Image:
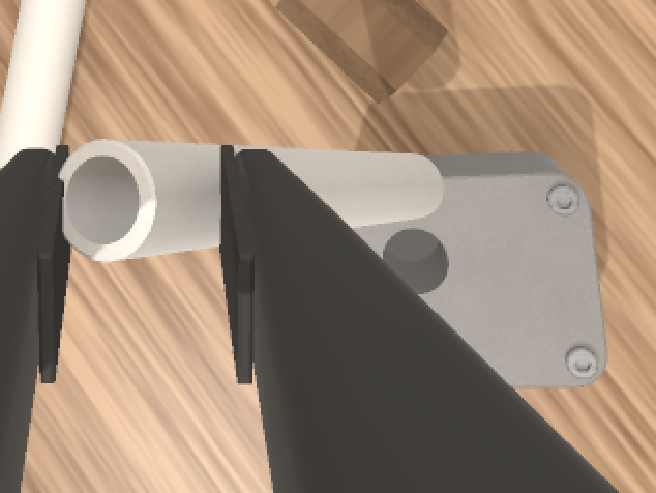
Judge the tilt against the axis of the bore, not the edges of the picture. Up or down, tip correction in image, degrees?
Up 9.0°
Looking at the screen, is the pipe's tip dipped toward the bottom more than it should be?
Yes
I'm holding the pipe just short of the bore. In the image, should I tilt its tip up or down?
Up
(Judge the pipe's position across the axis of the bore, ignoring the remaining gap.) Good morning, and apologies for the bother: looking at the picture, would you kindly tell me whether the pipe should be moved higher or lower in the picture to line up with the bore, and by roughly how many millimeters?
Lower, by 17.7 mm
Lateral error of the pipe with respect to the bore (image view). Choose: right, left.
Left
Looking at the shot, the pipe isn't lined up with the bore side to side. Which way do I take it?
Right
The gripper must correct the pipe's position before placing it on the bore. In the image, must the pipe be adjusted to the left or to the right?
To the right
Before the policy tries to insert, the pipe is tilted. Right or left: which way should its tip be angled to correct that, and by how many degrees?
Left, 17.5 degrees
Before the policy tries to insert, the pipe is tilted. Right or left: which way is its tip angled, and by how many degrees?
Right, 17.5 degrees
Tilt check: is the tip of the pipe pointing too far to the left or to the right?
right
